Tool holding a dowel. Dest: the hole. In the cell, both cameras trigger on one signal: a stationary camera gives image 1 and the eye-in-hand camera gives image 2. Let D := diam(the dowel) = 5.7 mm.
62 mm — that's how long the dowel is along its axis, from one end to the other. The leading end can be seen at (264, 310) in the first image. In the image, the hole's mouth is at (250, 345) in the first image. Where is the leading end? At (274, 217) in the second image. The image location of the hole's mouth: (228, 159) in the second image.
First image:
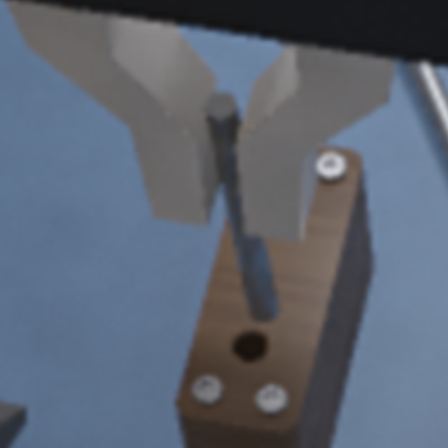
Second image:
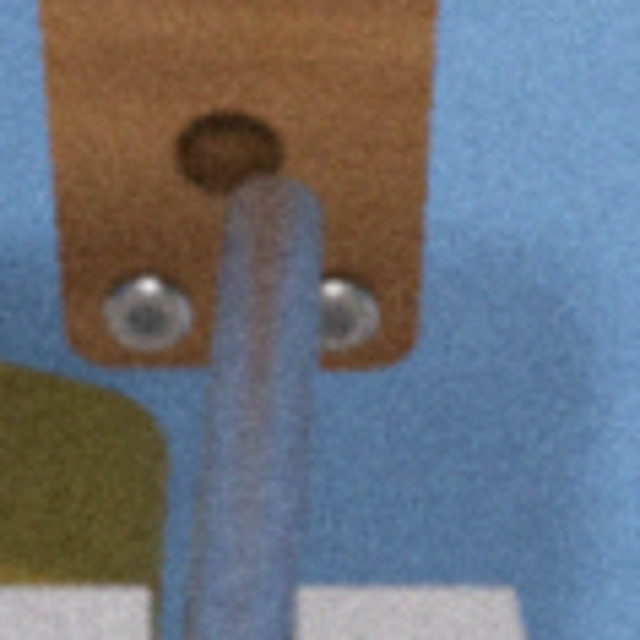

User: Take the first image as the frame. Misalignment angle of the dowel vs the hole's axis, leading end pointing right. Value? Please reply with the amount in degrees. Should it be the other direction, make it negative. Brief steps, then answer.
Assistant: Leading end at (264, 310)
50 mm back along its center line: (229, 145)
If it were straight, that would be at (239, 147)
The difference has a component of 9.4 px left
At about 5.92 px/mm, that's 9.4 / 5.92 = 1.6 mm
Its tail end leans asin(1.6 / 50) = 2° that way, so its leading end points right
So: +2
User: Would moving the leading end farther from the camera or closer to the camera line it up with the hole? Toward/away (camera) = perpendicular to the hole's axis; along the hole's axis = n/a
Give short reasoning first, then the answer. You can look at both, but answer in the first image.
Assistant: The first image: leading end at (264, 310), hole at (250, 345)
The second image: leading end at (274, 217), hole at (228, 159)
Let g be the gap along the axis, d the offset away from the first image's camera, and s the offset to the right in the first image
s ≈ 3.5 mm
In the first image it looks 5.8 mm out along the axis: 0.54 g + 0.84 d = 5.8
In the second image it looks 3.1 mm out along the axis: 0.59 g - 0.74 d - 0.31 s = 3.1
Solving: g = 8.7 mm, d = 1.3 mm
So: Closer
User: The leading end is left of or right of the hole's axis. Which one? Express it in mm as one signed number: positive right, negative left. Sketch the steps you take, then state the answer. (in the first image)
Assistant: Leading end at (264, 310), hole at (250, 345)
Gap along the axis ≈ 8.7 mm
Pushed straight in, it lands at (268, 336)
Its miss has a component of 19.5 px right
Scale that way ≈ 5.53 px/mm
Offset = 19.5 / 5.53 = 3.5 mm
So: +3.5
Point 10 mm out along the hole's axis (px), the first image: (245, 315)
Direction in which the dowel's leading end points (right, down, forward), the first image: [0.13, 0.66, 0.74]
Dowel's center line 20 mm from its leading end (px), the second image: (255, 462)
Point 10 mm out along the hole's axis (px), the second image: (223, 266)
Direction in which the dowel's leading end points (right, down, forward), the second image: [0.06, -0.73, 0.68]
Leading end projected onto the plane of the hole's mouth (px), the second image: (275, 125)
